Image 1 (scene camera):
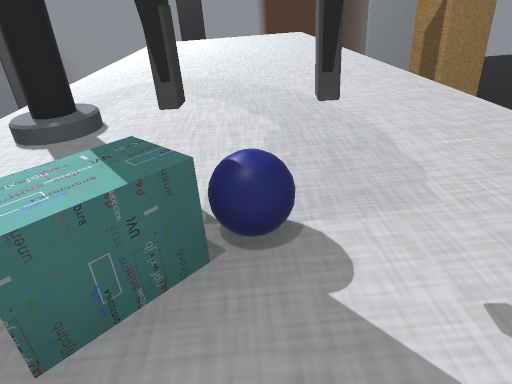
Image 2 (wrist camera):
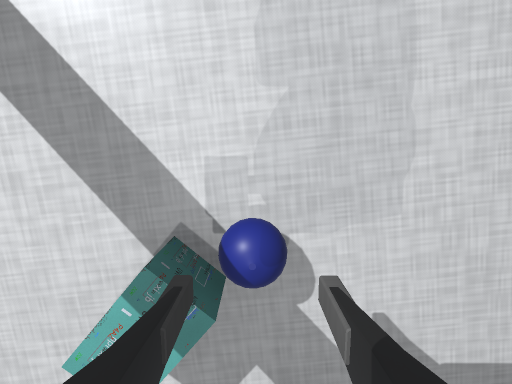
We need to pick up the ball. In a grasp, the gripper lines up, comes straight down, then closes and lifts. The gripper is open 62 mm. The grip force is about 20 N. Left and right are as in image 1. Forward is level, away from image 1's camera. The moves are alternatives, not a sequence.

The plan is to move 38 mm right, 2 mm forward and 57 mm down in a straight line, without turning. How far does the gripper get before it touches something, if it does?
About 34 mm

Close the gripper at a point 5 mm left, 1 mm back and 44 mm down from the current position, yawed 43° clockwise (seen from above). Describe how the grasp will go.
It's held firmly, and lifts cleanly.

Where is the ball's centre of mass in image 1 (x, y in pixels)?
[251, 192]

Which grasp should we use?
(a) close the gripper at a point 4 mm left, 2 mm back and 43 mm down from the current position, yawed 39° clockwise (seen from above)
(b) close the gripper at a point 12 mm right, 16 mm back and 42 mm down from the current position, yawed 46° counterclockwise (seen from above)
(a)

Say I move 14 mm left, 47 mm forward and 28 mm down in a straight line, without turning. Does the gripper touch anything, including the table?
No.
